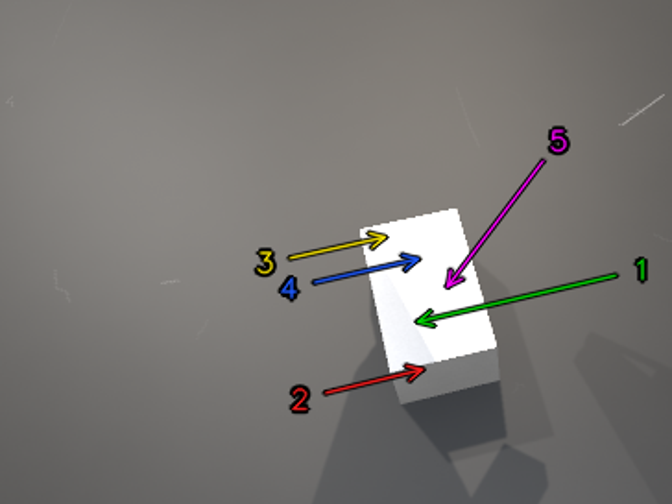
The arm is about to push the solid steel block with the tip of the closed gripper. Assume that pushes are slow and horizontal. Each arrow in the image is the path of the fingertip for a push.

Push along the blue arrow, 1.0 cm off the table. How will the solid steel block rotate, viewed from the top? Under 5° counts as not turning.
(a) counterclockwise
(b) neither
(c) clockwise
c

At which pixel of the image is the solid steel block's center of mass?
(429, 304)

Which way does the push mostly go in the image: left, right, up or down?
right

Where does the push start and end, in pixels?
From (314, 282) to (418, 259)
